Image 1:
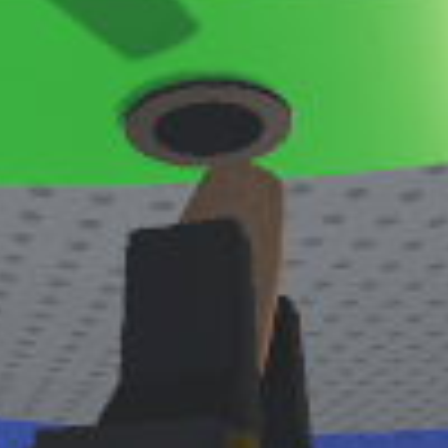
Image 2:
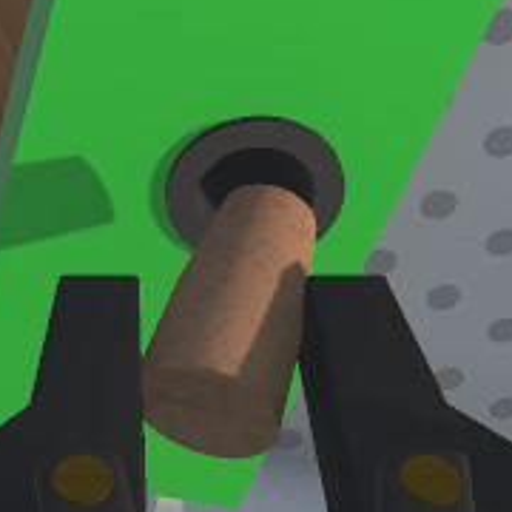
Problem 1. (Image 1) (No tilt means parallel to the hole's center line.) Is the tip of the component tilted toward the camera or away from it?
away
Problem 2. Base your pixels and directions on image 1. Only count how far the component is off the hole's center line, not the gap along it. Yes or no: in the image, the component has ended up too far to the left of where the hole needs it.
No
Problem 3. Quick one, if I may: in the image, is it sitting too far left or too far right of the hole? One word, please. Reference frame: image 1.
right
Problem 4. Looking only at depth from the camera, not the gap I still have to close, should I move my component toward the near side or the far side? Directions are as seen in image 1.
Toward the far side.
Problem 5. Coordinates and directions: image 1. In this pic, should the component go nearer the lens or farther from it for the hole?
Farther
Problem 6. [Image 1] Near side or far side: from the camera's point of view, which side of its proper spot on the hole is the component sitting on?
Near side
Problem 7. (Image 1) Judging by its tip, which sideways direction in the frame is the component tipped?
Right
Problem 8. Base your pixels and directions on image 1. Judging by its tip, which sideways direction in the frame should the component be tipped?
Left
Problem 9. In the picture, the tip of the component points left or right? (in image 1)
right
